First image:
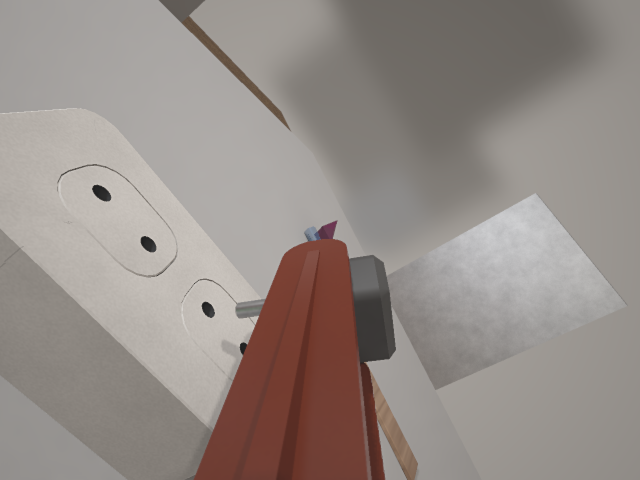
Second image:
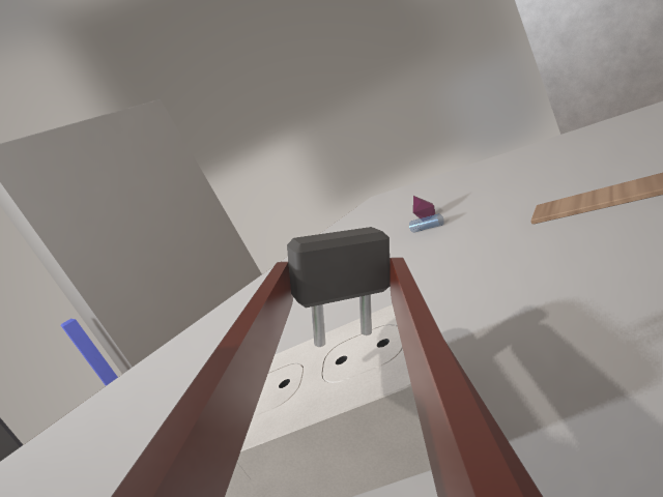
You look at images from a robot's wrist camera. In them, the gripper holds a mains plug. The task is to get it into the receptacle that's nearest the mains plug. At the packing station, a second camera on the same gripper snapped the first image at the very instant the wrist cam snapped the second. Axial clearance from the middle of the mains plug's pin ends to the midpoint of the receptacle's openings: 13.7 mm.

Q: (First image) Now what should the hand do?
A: Swing the mains plug's rear end 21° toward the top of the picture and 10° toward the viewer, pivoting on its tip. Turn it 24° clockwise, as seen from its rear end. Shift the mains plug 3 mm toward the top of the picture and 10 mm away from the viewer. Then slide it straight in.
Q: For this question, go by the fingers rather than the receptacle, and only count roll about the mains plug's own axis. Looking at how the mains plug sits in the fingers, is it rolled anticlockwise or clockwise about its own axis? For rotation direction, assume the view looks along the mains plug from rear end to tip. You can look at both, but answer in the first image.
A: Anticlockwise
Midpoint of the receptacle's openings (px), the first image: (227, 330)
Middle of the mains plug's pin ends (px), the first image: (249, 328)
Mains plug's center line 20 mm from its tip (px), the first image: (316, 319)
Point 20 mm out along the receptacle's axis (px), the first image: (275, 302)
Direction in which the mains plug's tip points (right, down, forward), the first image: [-0.98, 0.16, 0.13]
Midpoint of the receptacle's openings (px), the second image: (361, 351)
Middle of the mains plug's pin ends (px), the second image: (343, 339)
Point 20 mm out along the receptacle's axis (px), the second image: (340, 311)
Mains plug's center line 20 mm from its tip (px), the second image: (341, 289)
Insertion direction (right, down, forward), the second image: [0.45, 0.86, 0.22]
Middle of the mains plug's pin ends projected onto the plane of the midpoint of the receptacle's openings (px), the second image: (359, 367)
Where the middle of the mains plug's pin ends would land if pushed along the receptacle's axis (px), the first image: (214, 348)
